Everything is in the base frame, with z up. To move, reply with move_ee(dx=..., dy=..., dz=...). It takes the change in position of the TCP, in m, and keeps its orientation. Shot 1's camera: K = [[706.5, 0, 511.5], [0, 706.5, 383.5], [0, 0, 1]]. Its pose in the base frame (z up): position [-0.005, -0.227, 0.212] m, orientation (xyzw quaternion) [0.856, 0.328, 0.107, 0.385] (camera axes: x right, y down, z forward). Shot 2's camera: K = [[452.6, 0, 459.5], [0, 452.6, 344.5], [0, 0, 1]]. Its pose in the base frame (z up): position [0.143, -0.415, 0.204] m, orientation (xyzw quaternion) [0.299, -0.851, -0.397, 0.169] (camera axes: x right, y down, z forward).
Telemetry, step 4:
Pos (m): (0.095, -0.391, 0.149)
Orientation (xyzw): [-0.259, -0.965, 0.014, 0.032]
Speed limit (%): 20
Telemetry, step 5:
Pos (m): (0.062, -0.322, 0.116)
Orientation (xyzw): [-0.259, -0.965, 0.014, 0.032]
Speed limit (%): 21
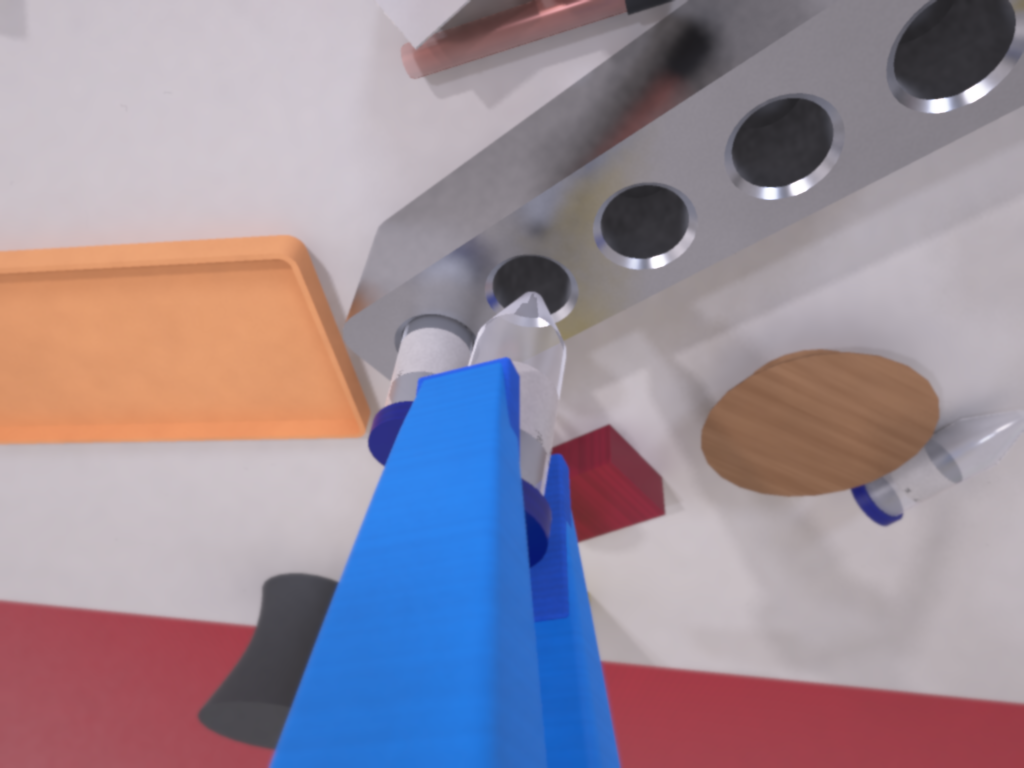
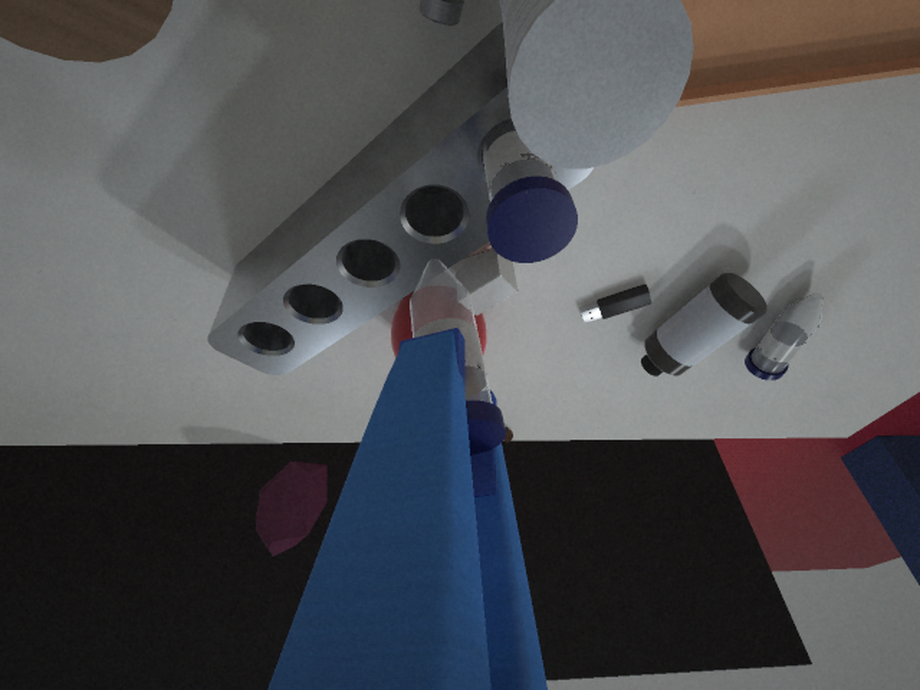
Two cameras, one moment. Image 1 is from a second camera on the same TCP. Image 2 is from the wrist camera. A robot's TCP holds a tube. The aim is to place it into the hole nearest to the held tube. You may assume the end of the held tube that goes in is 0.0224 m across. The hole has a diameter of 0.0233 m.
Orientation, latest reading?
[-0.259, -0.965, 0.014, 0.032]
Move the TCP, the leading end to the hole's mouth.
move_ee(dx=0.006, dy=-0.009, dz=-0.016)
